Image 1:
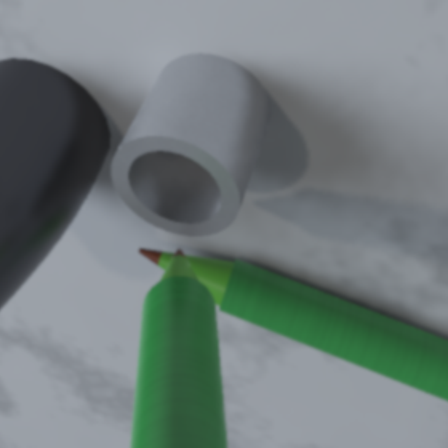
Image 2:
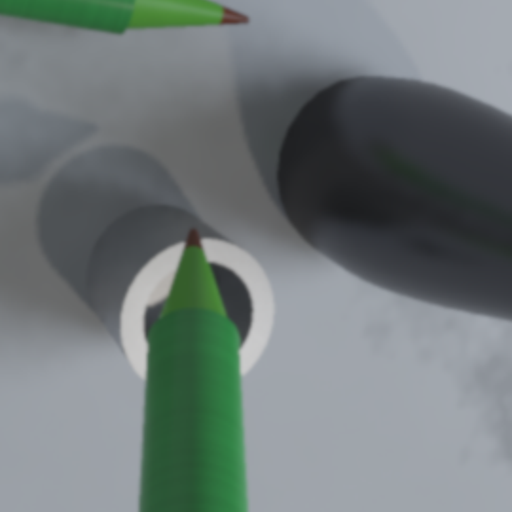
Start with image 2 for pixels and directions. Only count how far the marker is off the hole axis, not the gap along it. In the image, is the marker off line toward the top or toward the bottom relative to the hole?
Toward the top

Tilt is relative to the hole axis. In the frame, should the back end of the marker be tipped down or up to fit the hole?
up

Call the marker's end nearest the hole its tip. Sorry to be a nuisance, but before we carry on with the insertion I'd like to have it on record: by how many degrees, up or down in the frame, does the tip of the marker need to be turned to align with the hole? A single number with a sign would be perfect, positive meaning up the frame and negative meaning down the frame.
-26°

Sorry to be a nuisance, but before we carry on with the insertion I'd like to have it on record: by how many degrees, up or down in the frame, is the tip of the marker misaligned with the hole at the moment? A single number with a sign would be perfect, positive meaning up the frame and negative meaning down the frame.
+26°

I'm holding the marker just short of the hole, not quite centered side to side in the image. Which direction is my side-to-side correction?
Rightward.

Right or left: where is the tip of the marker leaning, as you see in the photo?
right

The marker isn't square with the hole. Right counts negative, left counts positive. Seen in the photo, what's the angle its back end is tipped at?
16°

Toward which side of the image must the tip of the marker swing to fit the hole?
Left
